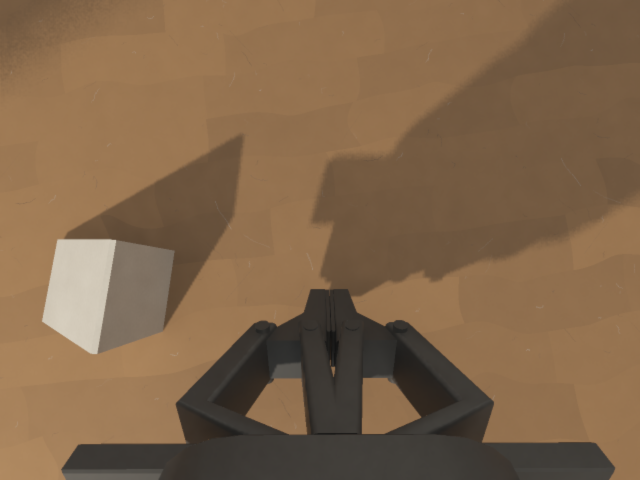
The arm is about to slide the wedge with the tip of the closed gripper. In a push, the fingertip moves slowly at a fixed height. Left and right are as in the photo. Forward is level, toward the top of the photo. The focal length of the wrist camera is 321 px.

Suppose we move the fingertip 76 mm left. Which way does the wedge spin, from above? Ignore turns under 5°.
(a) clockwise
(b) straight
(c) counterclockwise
a

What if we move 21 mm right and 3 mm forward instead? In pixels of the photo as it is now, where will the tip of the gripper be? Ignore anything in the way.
(381, 298)

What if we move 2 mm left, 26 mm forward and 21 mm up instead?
(323, 232)

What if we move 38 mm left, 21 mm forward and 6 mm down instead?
(238, 252)

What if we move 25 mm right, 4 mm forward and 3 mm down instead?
(391, 294)
